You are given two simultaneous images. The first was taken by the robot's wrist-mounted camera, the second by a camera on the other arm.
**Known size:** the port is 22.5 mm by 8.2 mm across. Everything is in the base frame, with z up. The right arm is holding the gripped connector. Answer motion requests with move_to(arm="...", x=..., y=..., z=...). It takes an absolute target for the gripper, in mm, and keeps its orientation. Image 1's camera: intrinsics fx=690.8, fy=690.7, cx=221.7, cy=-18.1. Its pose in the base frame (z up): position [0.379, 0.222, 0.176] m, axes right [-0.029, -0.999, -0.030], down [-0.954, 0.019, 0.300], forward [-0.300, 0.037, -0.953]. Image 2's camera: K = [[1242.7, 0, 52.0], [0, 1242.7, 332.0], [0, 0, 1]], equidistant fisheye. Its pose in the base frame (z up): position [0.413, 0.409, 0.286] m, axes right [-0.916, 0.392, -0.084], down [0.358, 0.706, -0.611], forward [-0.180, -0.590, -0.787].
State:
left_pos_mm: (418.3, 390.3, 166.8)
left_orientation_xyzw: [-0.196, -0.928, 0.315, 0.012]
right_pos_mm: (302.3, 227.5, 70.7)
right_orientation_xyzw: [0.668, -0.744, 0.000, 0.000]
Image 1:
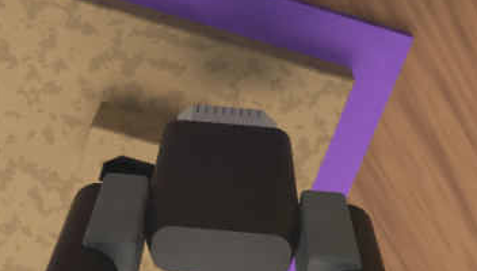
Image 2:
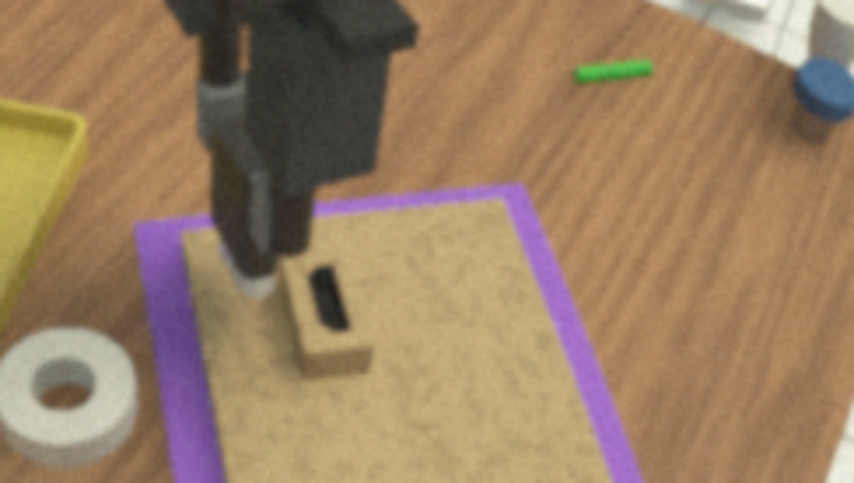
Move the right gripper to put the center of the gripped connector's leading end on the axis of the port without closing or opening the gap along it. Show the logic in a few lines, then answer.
Now at (302.3, 227.5, 70.7)
Move by (-15.3, 18.2, 0.0)
x: 302.3 - 15.3 = 287.0
y: 227.5 + 18.2 = 245.7
z: 70.7 + 0.0 = 70.7
Final answer: move_to(arm="right", x=287.0, y=245.7, z=70.7)
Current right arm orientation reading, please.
[0.668, -0.744, 0.000, 0.000]
